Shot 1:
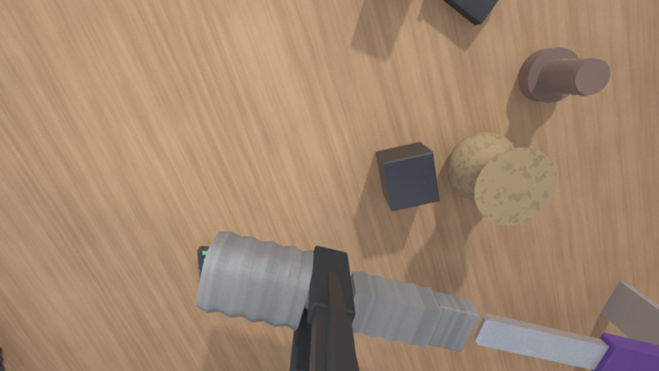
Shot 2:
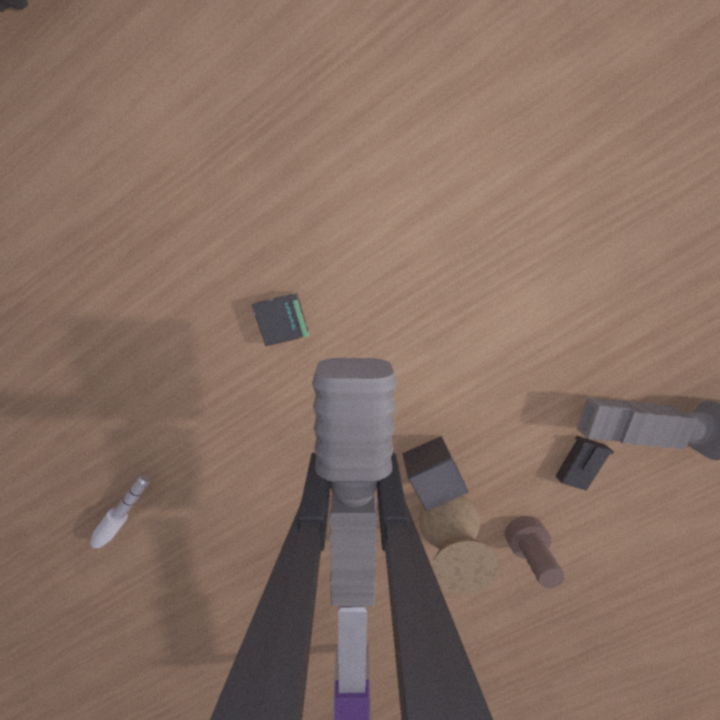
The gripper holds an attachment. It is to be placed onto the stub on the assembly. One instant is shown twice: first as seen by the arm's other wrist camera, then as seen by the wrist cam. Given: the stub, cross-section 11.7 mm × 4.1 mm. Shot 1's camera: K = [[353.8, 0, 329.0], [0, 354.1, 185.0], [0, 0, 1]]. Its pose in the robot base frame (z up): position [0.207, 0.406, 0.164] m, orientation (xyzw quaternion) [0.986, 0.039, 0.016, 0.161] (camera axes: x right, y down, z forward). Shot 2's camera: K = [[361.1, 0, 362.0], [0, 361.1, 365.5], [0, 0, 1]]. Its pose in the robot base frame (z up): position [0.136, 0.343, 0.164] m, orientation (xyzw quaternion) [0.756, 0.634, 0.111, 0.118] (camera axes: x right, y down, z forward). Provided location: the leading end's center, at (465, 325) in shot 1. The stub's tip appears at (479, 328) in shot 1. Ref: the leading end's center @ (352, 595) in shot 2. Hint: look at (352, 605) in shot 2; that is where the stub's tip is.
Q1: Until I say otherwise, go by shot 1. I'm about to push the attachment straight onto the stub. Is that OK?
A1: Yes. It's lined up and straight, so guide it straight on.
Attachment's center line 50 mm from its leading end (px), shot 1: (338, 297)
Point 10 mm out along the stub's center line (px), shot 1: (454, 322)
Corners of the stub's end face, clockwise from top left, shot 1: (483, 316), (485, 320), (475, 340), (473, 336)
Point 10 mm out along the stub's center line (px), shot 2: (352, 586)
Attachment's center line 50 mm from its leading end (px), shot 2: (353, 491)
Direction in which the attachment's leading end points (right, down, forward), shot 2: [-0.01, 0.95, 0.32]
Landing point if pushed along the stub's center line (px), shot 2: (352, 605)
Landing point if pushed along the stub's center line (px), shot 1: (479, 328)
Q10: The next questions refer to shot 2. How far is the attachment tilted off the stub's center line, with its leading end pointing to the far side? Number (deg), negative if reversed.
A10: 0
